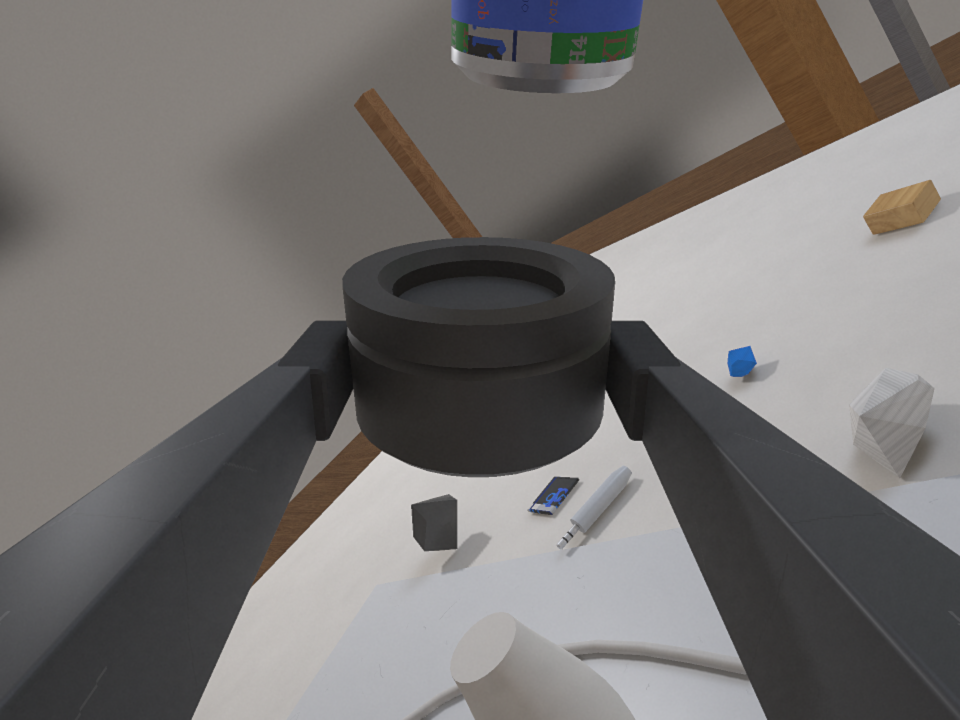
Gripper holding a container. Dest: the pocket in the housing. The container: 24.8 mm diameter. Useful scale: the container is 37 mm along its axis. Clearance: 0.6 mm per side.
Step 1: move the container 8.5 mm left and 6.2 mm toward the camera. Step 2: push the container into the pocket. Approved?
Not yet. Swing the container's tail end 2 degrees left and 9 degrees away from the camera, pivoting on its leading end. Then make that move, and guide it straight in.
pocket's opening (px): (478, 272)
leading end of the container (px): (540, 76)
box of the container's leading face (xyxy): [466, 61, 615, 93]
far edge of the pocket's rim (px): (482, 248)
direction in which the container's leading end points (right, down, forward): [-0.03, 0.82, 0.57]
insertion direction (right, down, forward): [0.01, 0.90, 0.44]
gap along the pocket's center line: 26.6 mm
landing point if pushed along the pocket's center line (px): (534, 260)
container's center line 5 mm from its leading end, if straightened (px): (541, 35)
